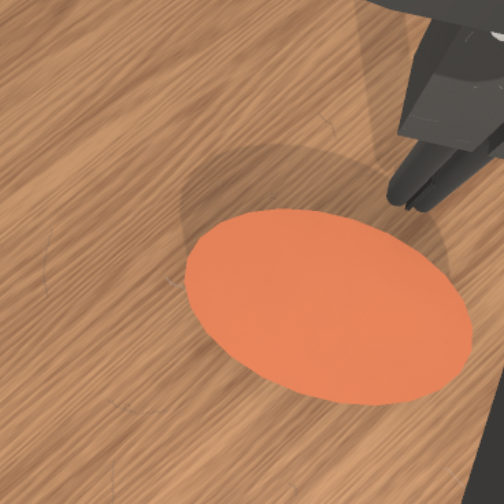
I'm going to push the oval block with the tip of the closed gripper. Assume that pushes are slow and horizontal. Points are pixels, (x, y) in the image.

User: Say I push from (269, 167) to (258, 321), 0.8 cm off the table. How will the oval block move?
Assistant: It slides, and turns counterclockwise by about 35° (seen from above).

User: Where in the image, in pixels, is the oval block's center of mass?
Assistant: (325, 305)

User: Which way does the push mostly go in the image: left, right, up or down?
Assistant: down
